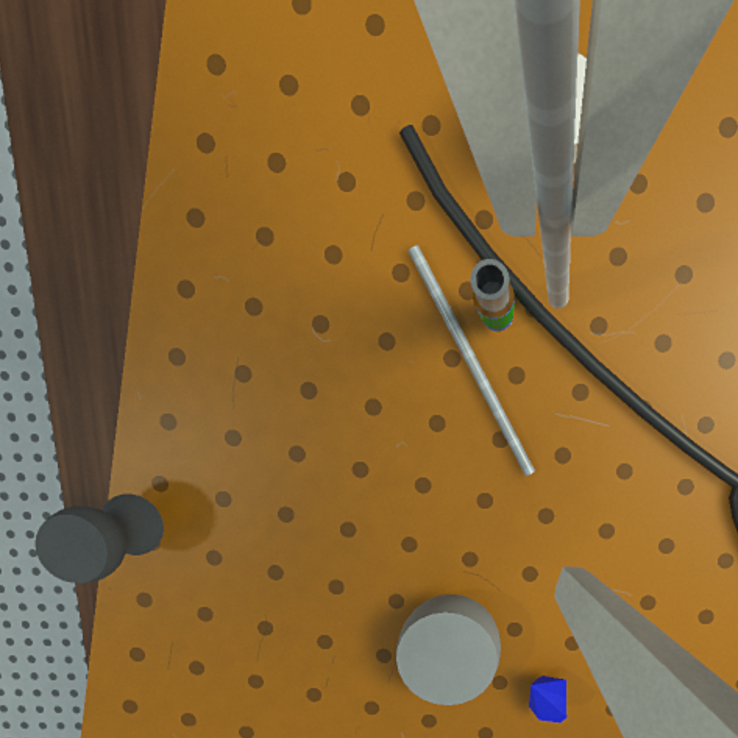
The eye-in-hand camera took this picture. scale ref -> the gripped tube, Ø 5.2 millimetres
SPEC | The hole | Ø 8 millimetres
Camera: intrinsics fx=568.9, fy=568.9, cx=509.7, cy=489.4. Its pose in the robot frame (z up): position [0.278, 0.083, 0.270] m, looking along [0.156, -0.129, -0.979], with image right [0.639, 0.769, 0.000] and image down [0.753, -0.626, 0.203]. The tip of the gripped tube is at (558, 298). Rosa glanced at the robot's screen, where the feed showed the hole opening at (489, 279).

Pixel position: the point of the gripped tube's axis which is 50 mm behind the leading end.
(555, 233)
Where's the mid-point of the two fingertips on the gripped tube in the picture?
(552, 227)
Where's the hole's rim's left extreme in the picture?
(475, 279)
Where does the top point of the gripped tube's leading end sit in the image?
(558, 287)
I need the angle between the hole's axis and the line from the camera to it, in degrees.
9°
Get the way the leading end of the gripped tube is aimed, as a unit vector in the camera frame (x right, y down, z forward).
[0.09, -0.11, 0.99]
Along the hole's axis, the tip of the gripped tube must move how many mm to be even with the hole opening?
Unclear from nearly end-on: about 6 to 24 mm. A look from the side would settle it.
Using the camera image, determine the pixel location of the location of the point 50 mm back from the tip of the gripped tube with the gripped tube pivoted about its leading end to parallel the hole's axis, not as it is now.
(582, 261)
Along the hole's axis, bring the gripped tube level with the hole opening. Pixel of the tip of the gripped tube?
(554, 303)
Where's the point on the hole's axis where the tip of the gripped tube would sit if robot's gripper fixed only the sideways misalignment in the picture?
(488, 272)
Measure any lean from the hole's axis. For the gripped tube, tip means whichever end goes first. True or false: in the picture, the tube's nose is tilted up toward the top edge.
False
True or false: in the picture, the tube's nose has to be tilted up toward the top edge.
True
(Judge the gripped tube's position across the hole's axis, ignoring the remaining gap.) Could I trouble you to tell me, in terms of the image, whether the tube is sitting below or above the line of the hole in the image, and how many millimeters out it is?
Below, 6.4 mm
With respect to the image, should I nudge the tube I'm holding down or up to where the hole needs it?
up
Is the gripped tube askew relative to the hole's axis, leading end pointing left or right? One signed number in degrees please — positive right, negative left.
5
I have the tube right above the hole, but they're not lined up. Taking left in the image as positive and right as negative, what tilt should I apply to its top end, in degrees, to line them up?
-5°
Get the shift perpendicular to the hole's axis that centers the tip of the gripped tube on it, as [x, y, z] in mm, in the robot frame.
[-16.6, -9.9, 0.0]
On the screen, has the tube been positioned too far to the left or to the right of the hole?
It has been positioned too far to the right.
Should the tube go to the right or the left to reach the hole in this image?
The left
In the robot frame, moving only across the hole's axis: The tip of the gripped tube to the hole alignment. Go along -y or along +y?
-y
